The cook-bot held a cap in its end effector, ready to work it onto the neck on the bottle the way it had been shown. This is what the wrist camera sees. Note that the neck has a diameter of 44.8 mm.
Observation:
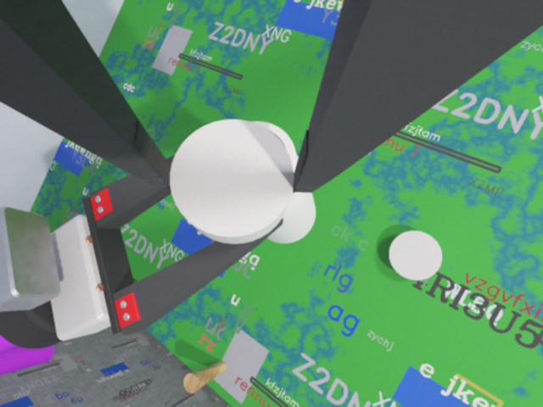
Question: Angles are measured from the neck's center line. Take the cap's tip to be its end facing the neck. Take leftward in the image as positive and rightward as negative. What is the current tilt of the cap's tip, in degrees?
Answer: 12°
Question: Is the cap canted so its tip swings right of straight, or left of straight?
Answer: Left
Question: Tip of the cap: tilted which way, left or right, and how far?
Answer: 12° to the left
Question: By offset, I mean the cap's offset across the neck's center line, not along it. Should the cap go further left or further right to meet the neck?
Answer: right
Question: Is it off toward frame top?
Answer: No
